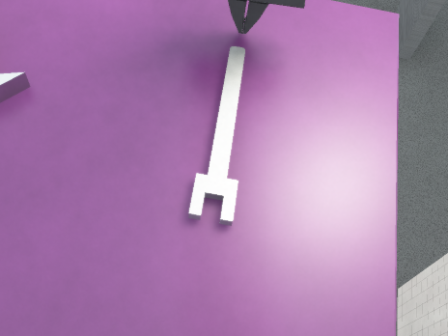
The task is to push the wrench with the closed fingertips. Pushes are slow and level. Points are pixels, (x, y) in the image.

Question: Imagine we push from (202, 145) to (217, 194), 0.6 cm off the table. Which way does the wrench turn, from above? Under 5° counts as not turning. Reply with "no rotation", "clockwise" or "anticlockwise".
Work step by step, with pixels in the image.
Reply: In the image, it goes mostly down.
The center of mass is at (224, 131).
The push's line passes left of the center of mass.
Pushing down, left of the center of mass, turns it counterclockwise.
Answer: anticlockwise
